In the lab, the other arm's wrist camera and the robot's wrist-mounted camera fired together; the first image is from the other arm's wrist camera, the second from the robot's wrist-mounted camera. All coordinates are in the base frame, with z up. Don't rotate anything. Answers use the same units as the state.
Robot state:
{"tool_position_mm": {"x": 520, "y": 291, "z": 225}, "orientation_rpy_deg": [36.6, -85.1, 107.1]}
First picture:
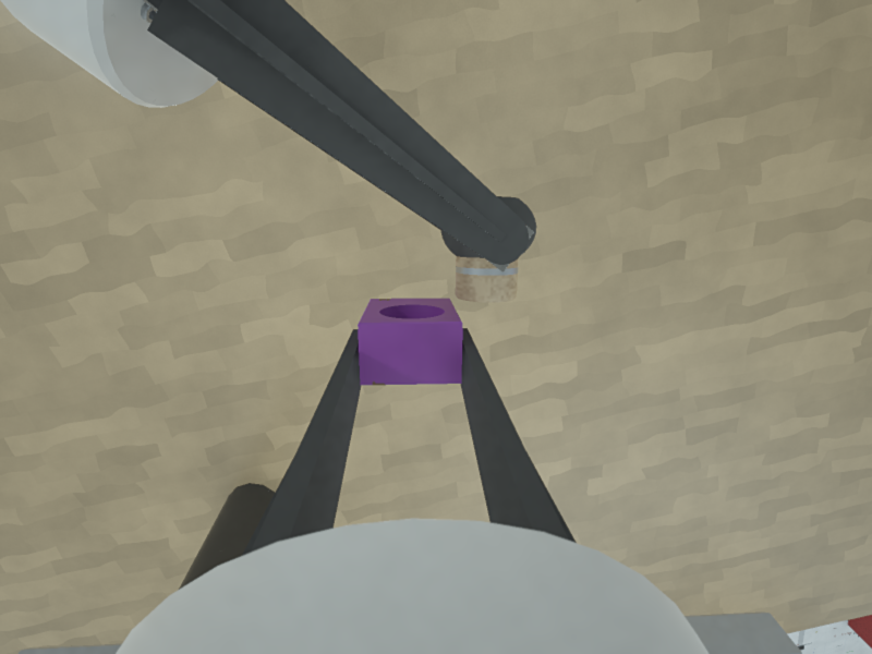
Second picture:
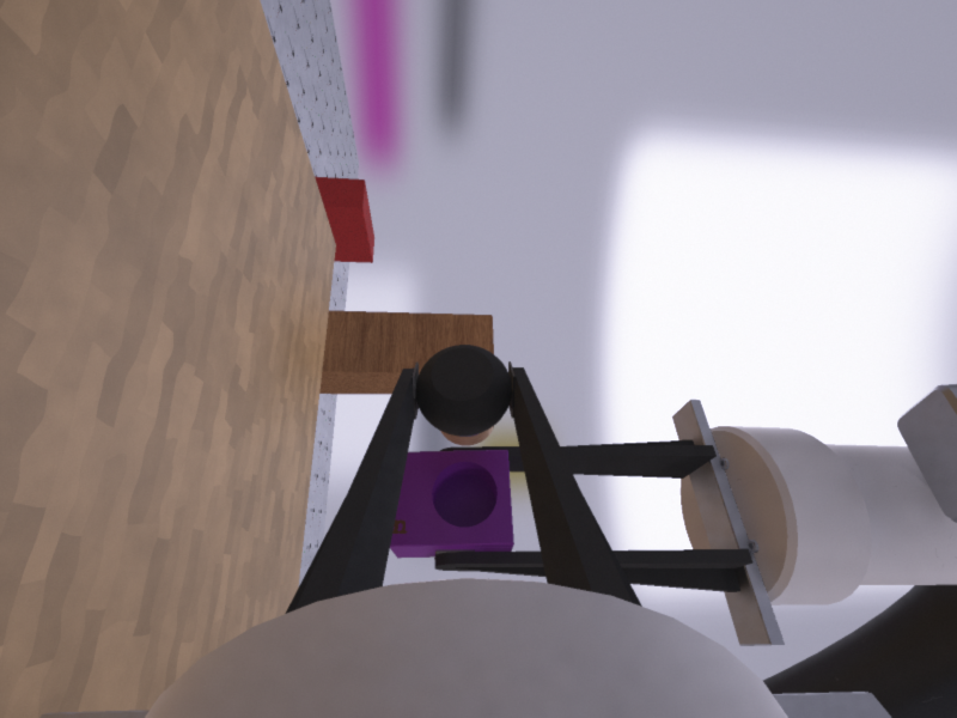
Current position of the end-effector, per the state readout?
{"x": 520, "y": 291, "z": 225}
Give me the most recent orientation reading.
[36.6, -85.1, 107.1]
